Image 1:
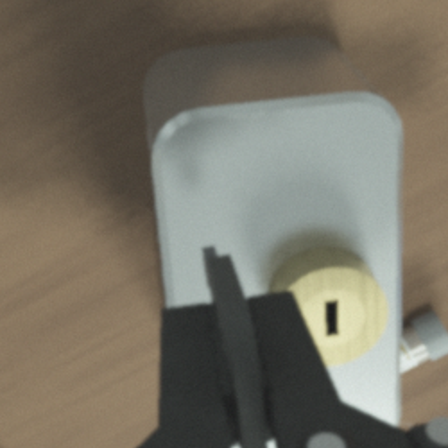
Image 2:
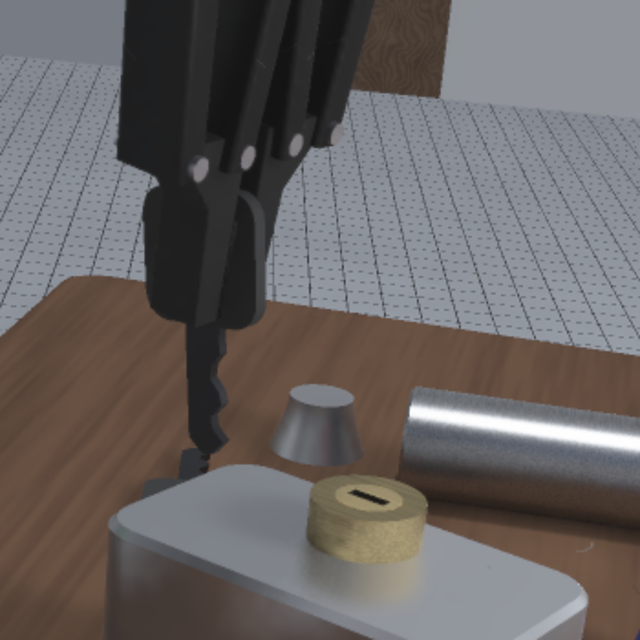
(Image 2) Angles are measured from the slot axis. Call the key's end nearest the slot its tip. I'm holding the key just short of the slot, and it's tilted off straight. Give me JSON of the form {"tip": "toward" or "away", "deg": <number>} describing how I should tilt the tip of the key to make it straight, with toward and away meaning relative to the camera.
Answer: {"tip": "away", "deg": 4}

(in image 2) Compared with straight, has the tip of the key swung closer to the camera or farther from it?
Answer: closer

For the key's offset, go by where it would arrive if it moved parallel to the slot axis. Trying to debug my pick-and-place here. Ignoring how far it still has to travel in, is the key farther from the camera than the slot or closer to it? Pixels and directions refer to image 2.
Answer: Closer

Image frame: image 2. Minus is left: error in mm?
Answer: -34 mm

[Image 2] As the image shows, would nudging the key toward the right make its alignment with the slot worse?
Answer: No

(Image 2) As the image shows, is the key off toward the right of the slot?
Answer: No

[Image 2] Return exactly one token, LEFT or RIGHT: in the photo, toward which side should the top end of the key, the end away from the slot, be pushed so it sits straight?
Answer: RIGHT

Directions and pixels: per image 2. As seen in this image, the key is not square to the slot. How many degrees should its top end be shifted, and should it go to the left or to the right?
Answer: 6 degrees, to the right

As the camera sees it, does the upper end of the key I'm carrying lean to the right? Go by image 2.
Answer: No
